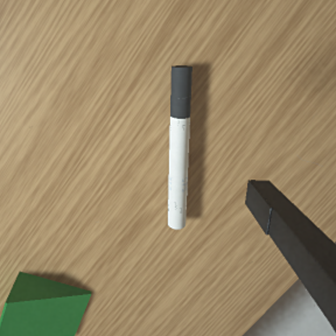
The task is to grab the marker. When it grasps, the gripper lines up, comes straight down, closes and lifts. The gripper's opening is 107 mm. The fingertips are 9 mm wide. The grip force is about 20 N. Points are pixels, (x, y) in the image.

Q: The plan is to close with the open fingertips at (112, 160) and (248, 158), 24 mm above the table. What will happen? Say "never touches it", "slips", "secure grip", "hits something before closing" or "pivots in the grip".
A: never touches it
